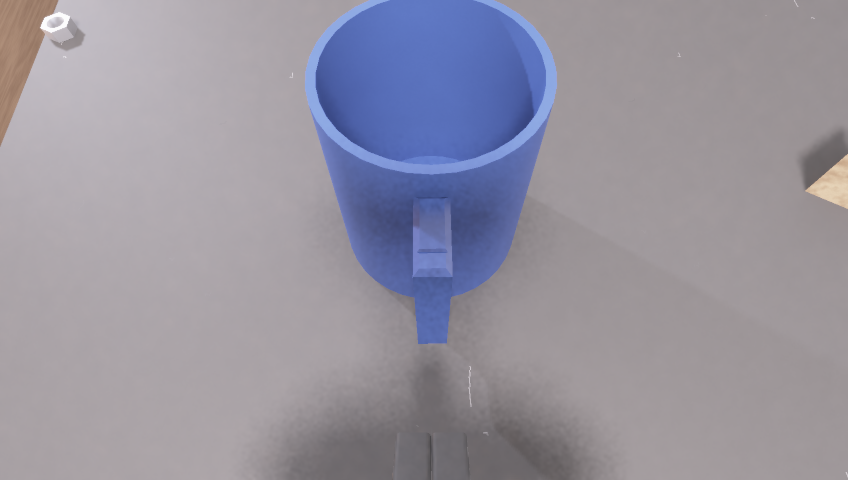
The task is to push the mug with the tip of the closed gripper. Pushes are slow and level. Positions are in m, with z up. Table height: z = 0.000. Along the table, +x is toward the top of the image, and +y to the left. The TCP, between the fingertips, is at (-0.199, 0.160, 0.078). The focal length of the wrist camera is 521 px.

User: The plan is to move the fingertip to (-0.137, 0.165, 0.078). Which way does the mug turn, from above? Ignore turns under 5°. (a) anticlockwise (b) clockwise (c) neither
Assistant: c

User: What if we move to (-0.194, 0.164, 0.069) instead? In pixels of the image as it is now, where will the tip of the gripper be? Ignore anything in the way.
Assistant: (419, 437)

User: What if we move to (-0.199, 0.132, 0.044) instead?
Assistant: (515, 461)
